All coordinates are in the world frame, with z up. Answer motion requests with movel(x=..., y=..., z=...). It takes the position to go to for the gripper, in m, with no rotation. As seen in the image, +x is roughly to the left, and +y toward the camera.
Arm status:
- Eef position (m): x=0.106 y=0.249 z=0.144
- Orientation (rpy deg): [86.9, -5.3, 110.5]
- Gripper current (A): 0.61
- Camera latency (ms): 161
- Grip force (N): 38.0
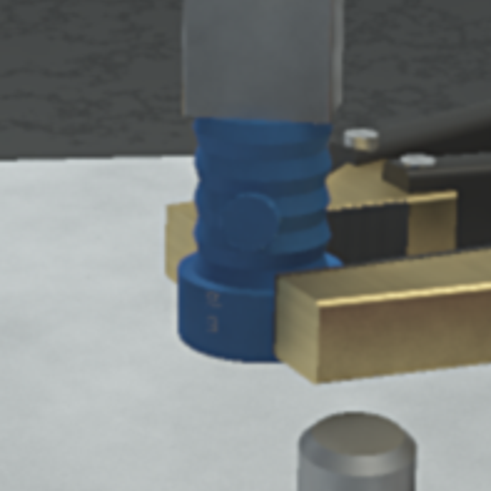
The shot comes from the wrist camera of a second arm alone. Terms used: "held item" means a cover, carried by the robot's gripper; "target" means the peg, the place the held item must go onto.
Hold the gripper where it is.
movel(x=0.106, y=0.249, z=0.144)
